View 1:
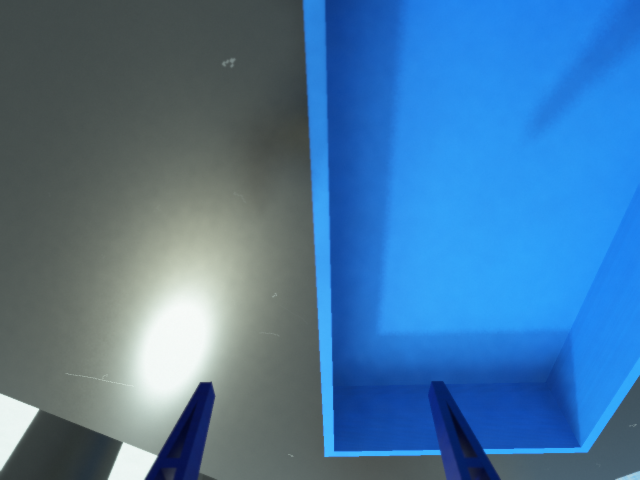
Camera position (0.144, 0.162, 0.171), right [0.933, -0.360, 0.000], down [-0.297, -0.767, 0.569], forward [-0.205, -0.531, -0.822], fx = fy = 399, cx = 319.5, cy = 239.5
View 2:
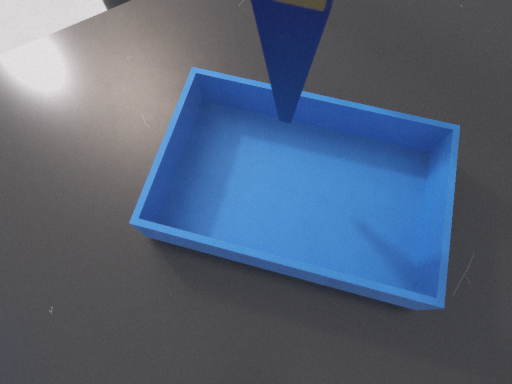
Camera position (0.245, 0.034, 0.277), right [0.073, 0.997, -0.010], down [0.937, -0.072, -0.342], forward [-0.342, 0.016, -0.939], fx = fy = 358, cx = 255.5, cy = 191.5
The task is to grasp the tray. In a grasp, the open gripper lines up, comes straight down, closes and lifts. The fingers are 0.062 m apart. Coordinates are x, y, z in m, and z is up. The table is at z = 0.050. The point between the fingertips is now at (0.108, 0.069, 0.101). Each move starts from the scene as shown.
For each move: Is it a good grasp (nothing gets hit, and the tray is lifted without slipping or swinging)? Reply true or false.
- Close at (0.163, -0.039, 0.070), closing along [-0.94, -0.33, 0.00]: false
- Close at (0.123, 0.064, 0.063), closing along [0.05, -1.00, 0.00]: false
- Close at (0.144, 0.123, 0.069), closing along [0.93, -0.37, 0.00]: true
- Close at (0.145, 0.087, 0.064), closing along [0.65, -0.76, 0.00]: false
